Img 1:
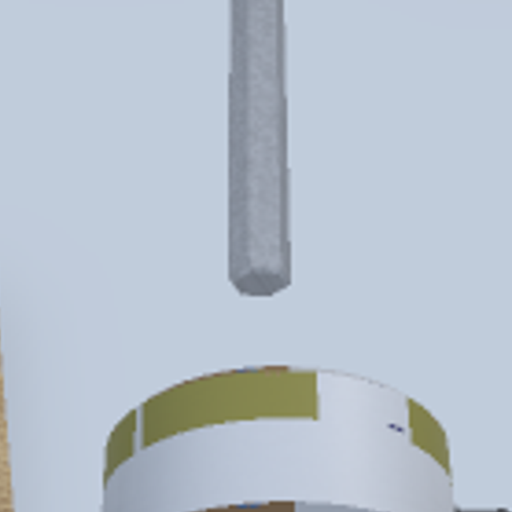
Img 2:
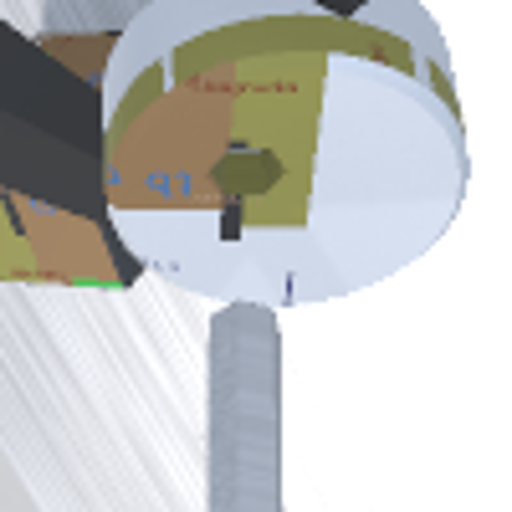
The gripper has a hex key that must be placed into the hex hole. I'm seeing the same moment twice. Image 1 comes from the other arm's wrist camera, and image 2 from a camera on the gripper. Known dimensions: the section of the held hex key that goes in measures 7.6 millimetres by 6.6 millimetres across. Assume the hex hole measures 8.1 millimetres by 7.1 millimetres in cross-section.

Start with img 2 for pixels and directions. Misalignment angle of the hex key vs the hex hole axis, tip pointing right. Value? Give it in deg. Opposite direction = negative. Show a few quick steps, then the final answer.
Tip at x=244, y=320
20 mm back along its center line: x=244, y=483
If it were straight, that would be at x=259, y=482
The difference has a component of 14.2 px left
At about 10.64 px/mm, that's 14.2 / 10.64 = 1.3 mm
Its back end leans asin(1.3 / 20) = 4° that way, so its tip points right
=> +4
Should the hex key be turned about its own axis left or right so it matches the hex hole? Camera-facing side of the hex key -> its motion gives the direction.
left
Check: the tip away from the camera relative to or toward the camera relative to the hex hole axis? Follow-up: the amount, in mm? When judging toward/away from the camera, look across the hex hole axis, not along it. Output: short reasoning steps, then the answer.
Img 2: tip at x=244, y=320, hex hole at x=248, y=174
Img 1: tip at x=260, y=284, hex hole at x=245, y=429
Let g be the gap along the axis, d the offset away from img 2's camera, and s the offset to the right in img 2
s ≈ -1.7 mm
In img 2 it looks 14.5 mm out along the axis: 0.72 g + 0.69 d = 14.5
In img 1 it looks 1.9 mm across the axis (right is positive): 1.0 d - 0.07 s = 1.9
Solving: g = 18.4 mm, d = 1.8 mm
=> away, 1.8 mm
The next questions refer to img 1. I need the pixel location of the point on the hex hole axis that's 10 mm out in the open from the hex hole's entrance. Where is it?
x=244, y=352
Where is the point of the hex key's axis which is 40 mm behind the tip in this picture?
x=257, y=25
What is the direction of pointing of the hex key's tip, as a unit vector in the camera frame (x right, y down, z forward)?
[0.00, 0.80, -0.60]
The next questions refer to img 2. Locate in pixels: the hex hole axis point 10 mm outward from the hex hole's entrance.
x=255, y=244
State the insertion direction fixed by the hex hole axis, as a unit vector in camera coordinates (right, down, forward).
[-0.04, -0.76, 0.65]
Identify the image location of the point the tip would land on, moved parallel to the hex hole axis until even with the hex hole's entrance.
x=233, y=187
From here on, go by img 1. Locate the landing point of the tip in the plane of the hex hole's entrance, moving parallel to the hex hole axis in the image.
x=262, y=422
